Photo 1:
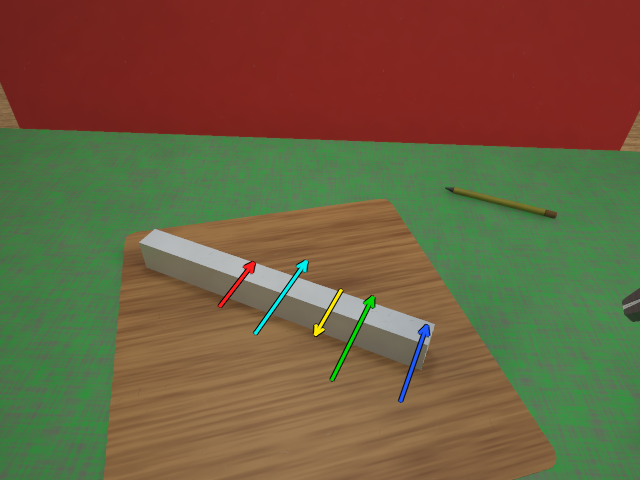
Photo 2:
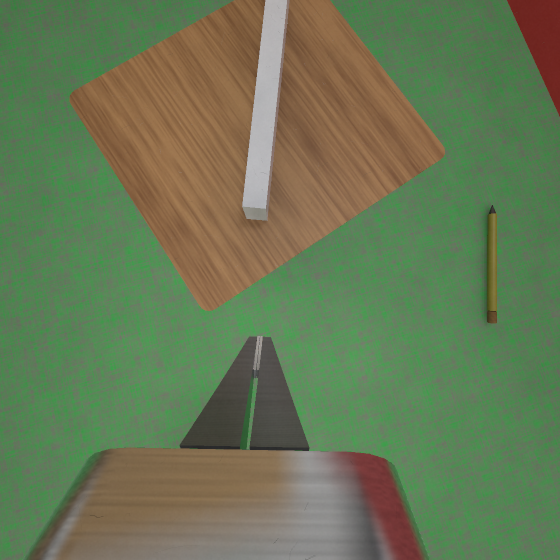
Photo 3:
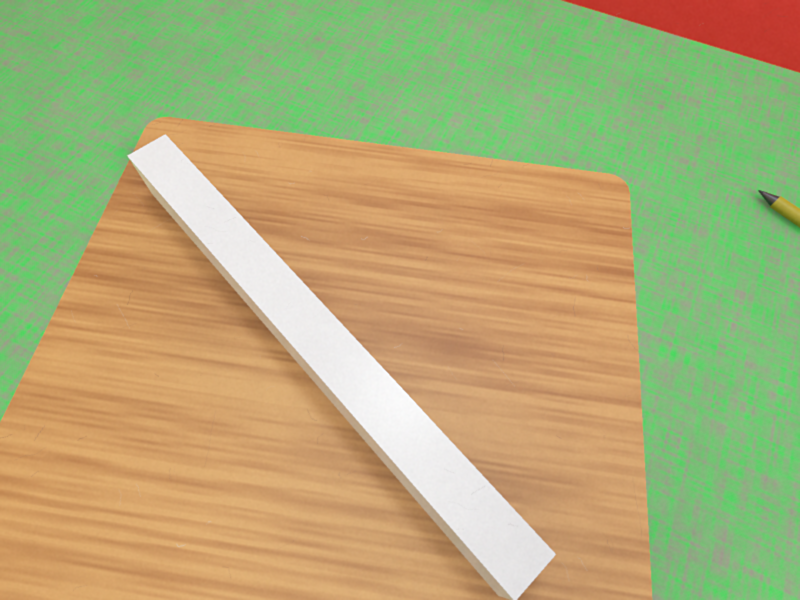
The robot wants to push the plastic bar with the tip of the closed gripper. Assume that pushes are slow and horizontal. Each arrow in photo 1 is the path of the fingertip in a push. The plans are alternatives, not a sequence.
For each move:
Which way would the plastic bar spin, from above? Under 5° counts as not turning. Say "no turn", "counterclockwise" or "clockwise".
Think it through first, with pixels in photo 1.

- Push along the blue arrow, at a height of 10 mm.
Center of mass: (275, 292)
Path: (400, 400) to (426, 326)
Looking along the push, its line passes 130 mm right of the center of mass.
Pushing on the right turns it counterclockwise.
Answer: counterclockwise

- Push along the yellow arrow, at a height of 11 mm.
Center of mass: (275, 292)
Path: (341, 290) to (315, 334)
Looking along the push, its line passes 50 mm left of the center of mass.
Pushing on the left turns it clockwise.
Answer: clockwise
